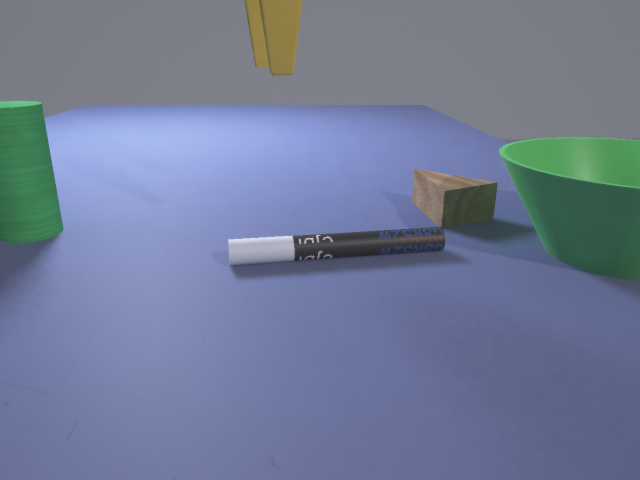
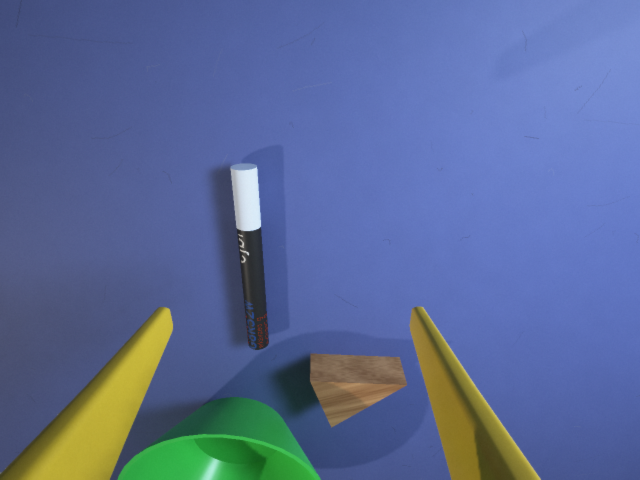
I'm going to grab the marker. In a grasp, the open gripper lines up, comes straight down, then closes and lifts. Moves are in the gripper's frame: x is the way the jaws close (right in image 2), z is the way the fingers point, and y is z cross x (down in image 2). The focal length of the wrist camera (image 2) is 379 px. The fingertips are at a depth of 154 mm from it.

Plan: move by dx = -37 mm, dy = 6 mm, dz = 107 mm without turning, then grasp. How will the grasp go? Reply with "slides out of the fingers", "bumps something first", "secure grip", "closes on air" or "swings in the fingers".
secure grip

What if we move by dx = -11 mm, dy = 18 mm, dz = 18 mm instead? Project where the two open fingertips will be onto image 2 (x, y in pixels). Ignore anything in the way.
(168, 324) and (375, 324)

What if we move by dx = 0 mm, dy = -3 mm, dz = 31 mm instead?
(192, 271) and (396, 271)
